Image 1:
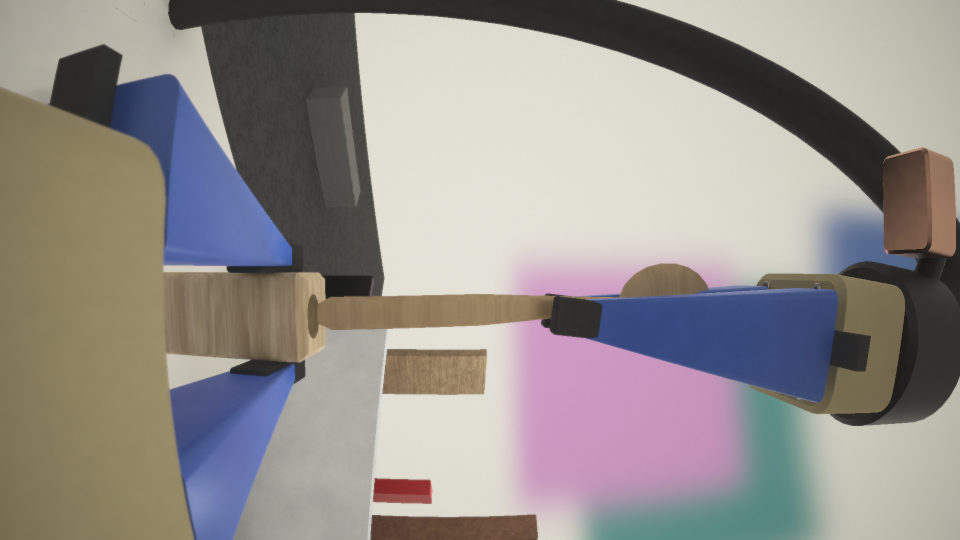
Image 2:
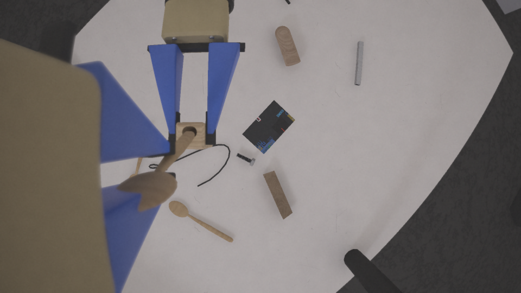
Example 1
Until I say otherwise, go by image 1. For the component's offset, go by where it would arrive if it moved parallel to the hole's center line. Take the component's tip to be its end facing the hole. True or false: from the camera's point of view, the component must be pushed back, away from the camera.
False
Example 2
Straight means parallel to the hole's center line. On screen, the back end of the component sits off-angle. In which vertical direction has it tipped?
Up
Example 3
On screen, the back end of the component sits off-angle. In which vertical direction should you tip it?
Down
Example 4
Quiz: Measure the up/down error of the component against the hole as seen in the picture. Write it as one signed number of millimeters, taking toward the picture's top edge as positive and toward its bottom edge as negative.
+0.8 mm
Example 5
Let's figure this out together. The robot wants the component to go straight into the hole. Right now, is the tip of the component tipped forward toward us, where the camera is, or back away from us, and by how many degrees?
Forward toward us, 12 degrees.
